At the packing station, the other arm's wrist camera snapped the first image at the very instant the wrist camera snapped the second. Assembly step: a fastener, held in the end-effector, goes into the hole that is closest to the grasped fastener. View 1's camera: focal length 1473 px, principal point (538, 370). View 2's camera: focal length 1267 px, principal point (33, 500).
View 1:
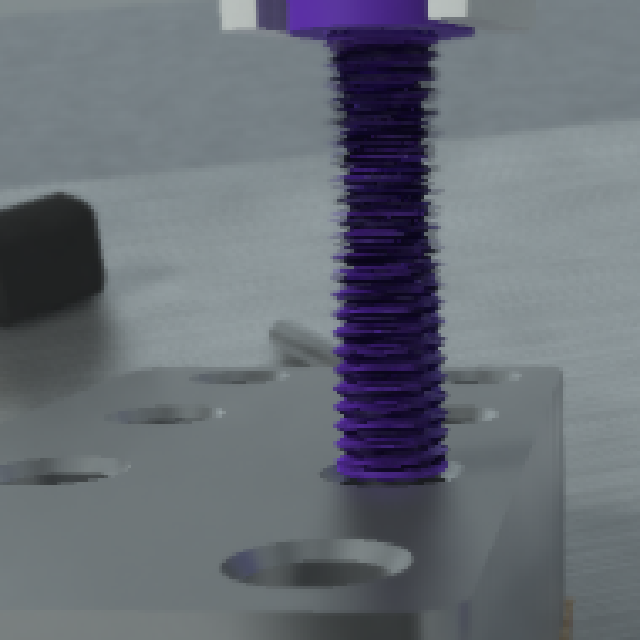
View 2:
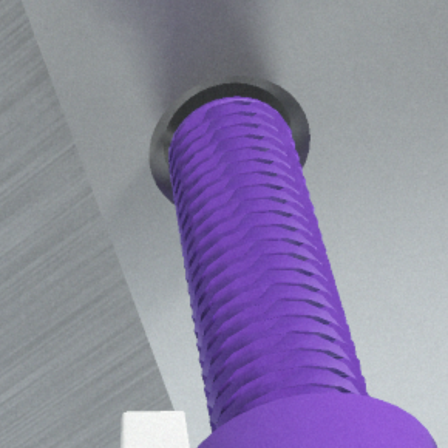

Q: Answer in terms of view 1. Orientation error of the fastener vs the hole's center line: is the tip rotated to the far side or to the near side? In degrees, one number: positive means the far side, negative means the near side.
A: 0
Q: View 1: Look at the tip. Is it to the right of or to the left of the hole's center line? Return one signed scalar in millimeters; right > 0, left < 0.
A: 0
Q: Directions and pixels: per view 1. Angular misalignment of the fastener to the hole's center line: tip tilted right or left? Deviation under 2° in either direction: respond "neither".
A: neither
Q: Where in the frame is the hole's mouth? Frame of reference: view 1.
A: (392, 471)
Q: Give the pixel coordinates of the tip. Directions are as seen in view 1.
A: (392, 470)
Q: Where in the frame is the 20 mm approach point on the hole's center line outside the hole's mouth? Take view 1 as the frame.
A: (389, 327)
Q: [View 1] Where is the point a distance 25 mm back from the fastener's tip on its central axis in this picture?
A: (388, 289)
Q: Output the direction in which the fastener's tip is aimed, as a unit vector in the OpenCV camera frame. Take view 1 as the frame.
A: [0.01, 0.99, 0.13]
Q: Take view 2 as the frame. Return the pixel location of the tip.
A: (229, 150)
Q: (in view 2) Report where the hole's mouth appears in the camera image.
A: (229, 150)
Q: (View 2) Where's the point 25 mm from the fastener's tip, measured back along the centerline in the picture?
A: (256, 271)
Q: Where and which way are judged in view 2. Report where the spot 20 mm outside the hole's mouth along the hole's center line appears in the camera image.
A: (250, 243)
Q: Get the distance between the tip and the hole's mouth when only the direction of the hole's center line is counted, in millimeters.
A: 0 mm
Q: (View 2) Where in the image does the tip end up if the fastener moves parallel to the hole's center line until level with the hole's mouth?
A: (228, 150)
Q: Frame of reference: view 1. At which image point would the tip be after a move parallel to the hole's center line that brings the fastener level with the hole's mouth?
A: (392, 471)
